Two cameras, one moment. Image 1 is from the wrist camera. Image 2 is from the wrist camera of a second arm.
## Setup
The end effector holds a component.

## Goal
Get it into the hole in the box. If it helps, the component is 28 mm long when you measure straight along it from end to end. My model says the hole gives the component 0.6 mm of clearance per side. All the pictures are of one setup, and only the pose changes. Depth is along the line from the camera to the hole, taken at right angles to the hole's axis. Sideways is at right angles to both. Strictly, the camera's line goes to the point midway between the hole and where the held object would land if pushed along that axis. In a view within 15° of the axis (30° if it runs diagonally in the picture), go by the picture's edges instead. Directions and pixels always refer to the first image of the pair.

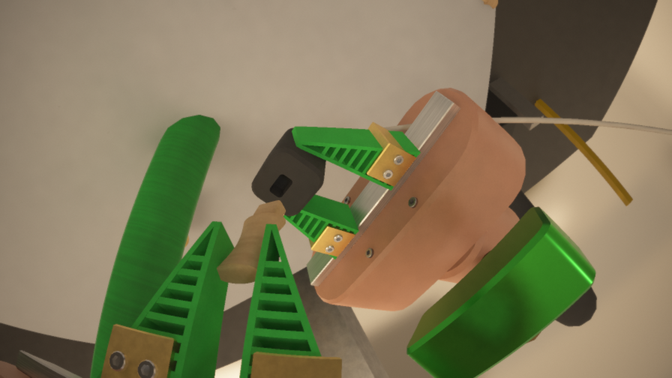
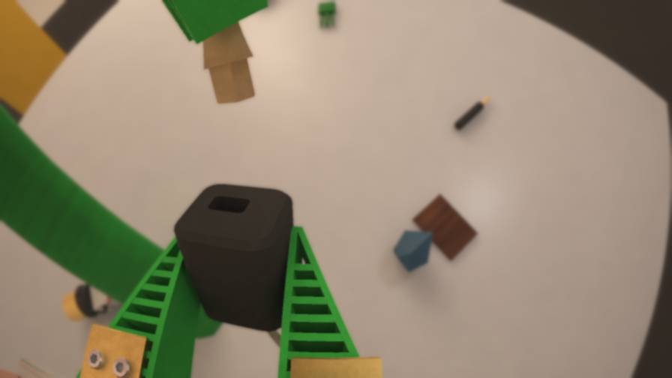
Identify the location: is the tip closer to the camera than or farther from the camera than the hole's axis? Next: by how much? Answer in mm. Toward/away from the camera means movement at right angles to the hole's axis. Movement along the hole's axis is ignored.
Closer, 5 mm

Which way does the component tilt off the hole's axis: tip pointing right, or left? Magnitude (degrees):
Right, 6°

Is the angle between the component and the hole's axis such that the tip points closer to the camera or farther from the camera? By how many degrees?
Closer, 11°

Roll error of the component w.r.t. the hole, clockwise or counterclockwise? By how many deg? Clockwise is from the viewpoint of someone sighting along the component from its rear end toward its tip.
Clockwise, 31°

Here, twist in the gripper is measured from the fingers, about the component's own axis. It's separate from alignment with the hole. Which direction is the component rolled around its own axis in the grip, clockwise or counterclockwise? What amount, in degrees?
Counterclockwise, 22°
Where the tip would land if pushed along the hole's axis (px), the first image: (284, 176)
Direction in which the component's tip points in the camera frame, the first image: [0.17, -0.54, 0.82]
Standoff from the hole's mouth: 25 mm

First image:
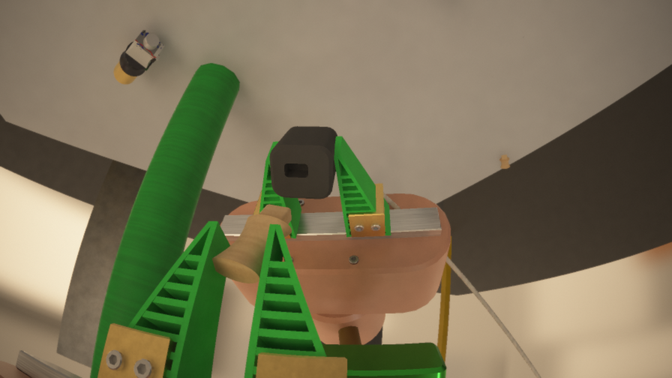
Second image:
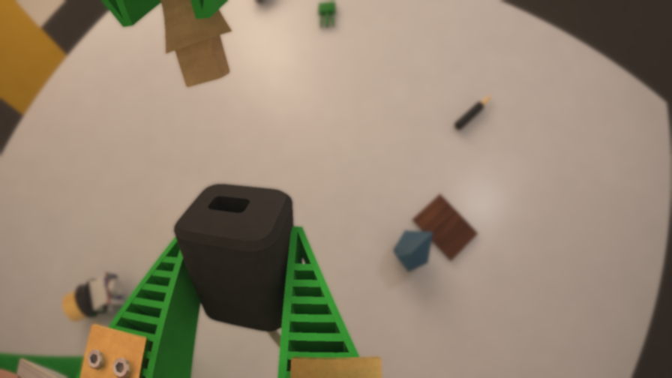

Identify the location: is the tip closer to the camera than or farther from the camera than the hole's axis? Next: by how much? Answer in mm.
Farther, 2 mm

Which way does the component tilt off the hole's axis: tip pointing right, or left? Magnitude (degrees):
Right, 9°

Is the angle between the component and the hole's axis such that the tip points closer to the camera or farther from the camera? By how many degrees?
Closer, 8°

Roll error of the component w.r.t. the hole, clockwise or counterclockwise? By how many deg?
0°

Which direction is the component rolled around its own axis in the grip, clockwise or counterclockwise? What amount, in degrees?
Counterclockwise, 1°
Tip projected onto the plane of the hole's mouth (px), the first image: (296, 175)
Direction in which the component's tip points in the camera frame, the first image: [0.27, -0.46, 0.84]
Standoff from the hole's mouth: 30 mm

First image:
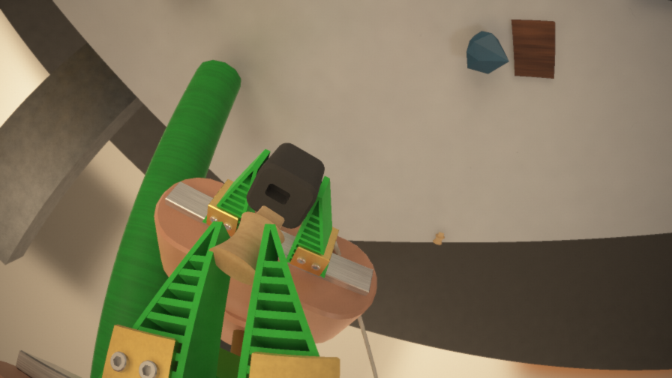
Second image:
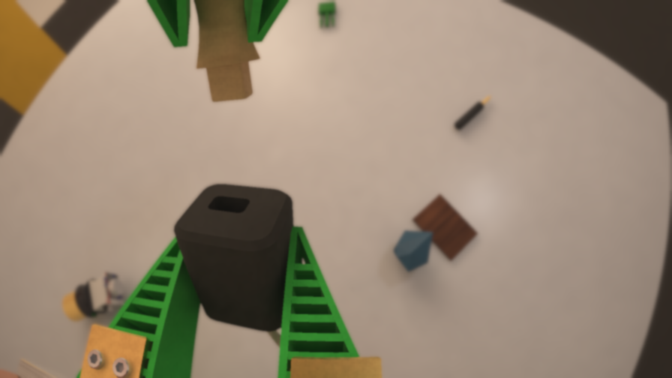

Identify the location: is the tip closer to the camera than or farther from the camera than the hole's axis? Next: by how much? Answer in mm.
Closer, 5 mm

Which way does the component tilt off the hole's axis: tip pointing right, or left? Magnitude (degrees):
Right, 5°

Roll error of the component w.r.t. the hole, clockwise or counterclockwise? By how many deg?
Clockwise, 1°

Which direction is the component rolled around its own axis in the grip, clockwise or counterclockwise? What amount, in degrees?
Clockwise, 31°
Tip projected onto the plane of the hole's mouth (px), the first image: (287, 186)
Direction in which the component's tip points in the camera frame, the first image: [0.15, -0.36, 0.92]
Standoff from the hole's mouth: 24 mm

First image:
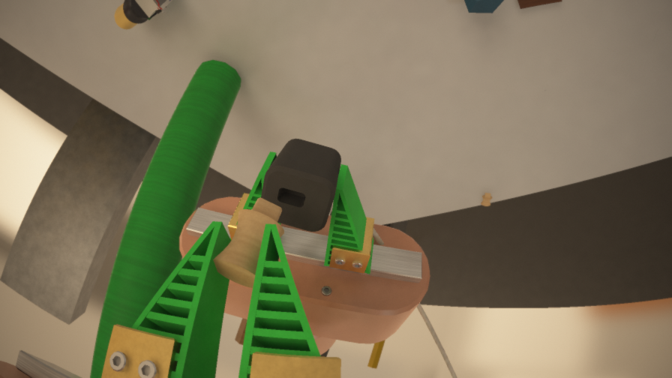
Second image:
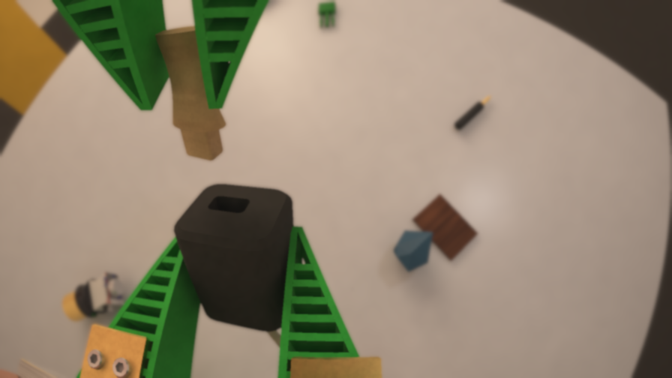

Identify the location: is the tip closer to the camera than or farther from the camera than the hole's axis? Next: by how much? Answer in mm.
Closer, 1 mm

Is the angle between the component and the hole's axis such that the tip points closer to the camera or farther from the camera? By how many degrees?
Closer, 7°

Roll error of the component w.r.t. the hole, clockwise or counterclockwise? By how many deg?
Clockwise, 12°

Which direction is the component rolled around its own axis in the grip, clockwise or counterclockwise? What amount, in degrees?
Clockwise, 26°
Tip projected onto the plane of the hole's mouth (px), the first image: (278, 189)
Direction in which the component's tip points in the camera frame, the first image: [0.12, -0.55, 0.82]
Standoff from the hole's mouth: 12 mm
